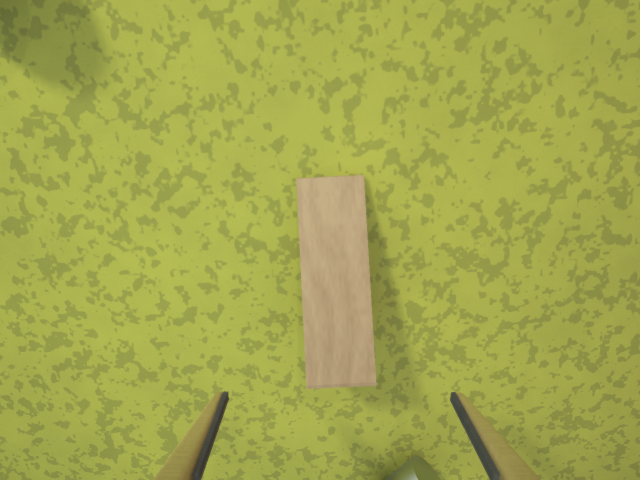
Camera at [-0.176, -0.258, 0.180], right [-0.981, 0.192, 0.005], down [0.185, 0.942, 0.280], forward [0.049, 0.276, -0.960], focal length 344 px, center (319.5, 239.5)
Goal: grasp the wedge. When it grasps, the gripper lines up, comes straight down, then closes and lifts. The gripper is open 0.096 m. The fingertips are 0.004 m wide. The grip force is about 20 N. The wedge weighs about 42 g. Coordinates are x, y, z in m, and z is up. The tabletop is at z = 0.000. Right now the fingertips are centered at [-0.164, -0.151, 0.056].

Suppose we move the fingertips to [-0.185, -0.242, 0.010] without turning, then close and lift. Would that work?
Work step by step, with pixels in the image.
Open fingertips: [244, 167] and [442, 169]
Their height above the table: 0.010 m
Way in: clear.
Between the pads: nothing. They close 0.022 m to the side of it.
Answer: No.

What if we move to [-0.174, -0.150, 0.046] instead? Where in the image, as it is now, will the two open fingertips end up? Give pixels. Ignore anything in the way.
[256, 377] and [463, 378]

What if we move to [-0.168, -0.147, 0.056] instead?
[239, 400] and [458, 401]

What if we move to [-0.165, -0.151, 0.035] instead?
[241, 364] and [435, 365]

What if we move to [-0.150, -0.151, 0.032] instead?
[213, 365] and [404, 366]
